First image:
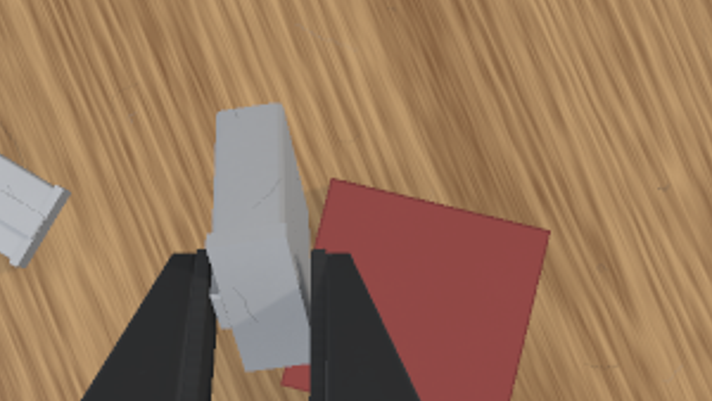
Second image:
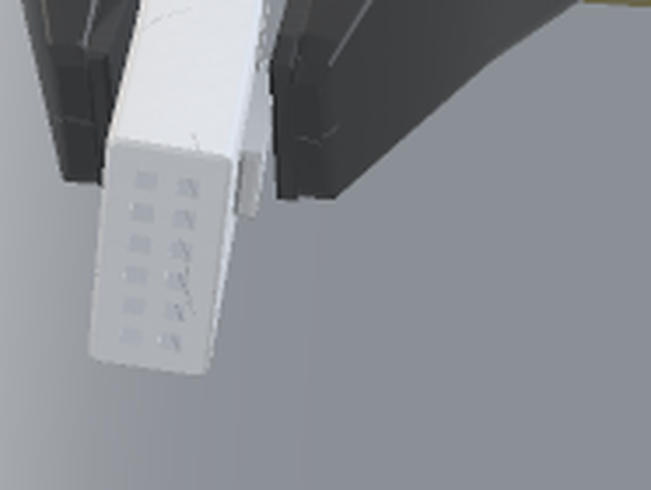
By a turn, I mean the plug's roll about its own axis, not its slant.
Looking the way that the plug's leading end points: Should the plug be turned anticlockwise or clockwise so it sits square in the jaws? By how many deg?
9° clockwise

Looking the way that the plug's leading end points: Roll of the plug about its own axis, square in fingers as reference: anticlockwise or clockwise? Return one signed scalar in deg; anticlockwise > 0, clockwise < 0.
9
